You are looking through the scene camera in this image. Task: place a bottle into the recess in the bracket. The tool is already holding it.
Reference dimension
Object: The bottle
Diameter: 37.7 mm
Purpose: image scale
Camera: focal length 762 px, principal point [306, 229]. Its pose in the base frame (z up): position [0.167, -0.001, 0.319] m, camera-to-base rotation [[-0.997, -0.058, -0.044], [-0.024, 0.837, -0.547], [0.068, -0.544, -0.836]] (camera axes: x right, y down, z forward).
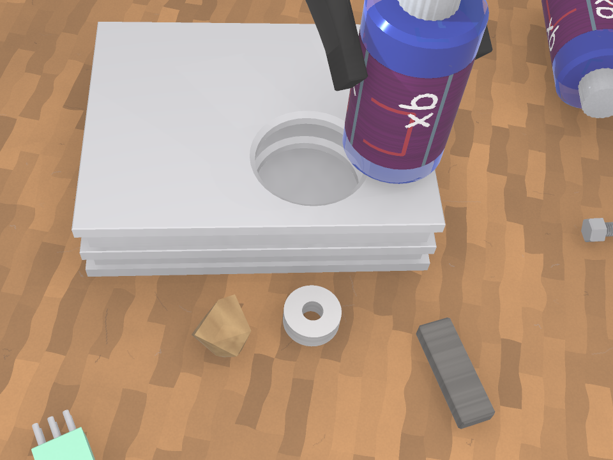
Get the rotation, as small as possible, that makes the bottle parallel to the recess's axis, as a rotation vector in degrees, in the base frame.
[0, 0, 0]
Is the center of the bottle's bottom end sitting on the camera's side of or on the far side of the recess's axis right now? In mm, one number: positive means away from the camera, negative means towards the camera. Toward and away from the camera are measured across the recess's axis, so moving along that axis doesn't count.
+9
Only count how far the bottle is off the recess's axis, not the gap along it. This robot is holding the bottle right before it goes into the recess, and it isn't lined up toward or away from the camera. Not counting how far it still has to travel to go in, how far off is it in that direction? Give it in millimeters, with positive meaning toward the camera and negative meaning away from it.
-9 mm
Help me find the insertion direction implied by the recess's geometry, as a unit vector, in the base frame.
[0.00, 0.00, -1.00]
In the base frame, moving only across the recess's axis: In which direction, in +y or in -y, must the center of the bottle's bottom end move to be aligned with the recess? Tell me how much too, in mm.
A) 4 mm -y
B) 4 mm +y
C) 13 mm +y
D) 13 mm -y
B
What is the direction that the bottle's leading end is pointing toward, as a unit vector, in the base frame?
[-0.01, 0.00, -1.00]
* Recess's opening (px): [310, 156]
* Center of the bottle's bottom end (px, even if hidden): [391, 146]
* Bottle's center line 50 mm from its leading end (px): [416, 47]
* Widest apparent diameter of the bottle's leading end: 89 px
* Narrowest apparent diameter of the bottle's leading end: 68 px
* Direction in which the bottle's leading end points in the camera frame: [-0.06, 0.54, 0.84]
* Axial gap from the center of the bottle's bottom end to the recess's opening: 3 mm
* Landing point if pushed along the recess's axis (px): [390, 152]
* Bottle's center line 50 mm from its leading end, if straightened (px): [417, 47]
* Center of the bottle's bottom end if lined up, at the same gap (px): [310, 150]
